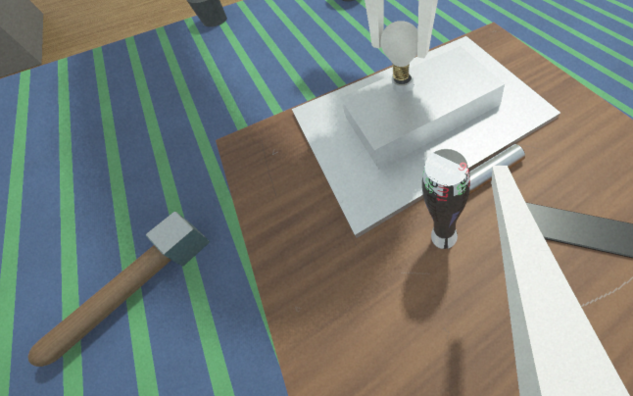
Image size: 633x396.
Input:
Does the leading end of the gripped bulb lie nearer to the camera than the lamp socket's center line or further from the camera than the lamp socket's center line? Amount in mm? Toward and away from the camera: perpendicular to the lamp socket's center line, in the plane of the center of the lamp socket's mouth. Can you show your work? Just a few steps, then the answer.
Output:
Leading end at [400, 75], lamp socket at [402, 78]
Gap along the axis ≈ 1.9 mm
Pushed straight in, it lands at [401, 77]
Its miss has a component of 0.4 px further from the camera
Scale that way ≈ 0.94 px/mm
Offset = 0.4 / 0.94 = 0.4 mm
Answer: 0.4 mm further

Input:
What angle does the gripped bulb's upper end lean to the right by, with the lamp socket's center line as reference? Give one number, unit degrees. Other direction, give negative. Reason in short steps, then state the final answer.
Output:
Leading end at [400, 75]
30 mm back along its center line: [401, 38]
If it were straight, that would be at [397, 41]
The difference has a component of 4.5 px to the right
At about 1.53 px/mm, that's 4.5 / 1.53 = 2.9 mm
Its upper end leans asin(2.9 / 30) = 6° that way, so its leading end points to the left
Answer: 6

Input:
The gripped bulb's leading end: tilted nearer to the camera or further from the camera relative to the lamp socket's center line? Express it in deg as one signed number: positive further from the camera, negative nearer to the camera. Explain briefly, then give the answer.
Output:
If it were straight, the gripped bulb would be seen about 48° from end-on
It's seen about 54° from end-on
Its upper end leans 54 - 48 = 6° further from the camera, so its leading end points nearer to the camera
Answer: -6
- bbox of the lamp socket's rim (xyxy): [393, 72, 411, 84]
